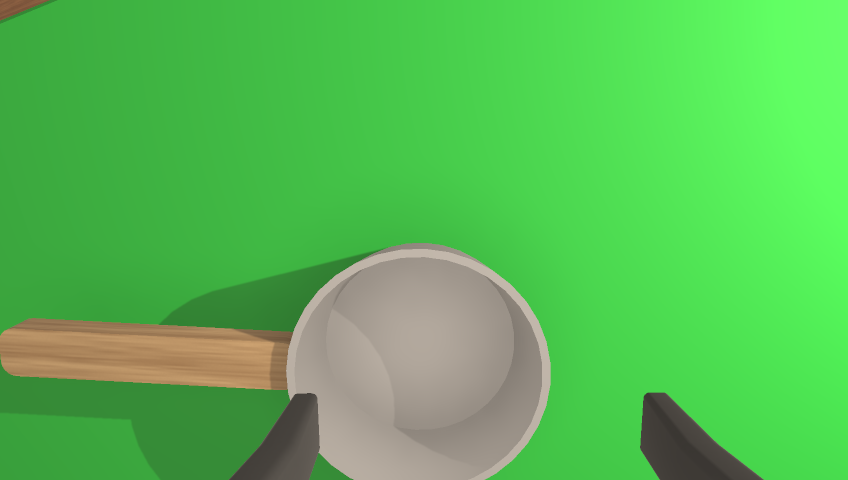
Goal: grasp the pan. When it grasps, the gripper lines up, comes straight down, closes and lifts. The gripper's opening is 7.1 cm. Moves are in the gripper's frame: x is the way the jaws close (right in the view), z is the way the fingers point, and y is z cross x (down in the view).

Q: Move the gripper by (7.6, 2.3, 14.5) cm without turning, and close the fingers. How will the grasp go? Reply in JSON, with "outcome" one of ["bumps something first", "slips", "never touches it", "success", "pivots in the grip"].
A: {"outcome": "bumps something first"}

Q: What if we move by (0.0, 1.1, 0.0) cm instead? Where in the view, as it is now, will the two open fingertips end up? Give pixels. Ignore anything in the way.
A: (320, 470) and (638, 469)

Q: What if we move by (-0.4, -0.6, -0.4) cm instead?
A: (297, 407) and (632, 406)
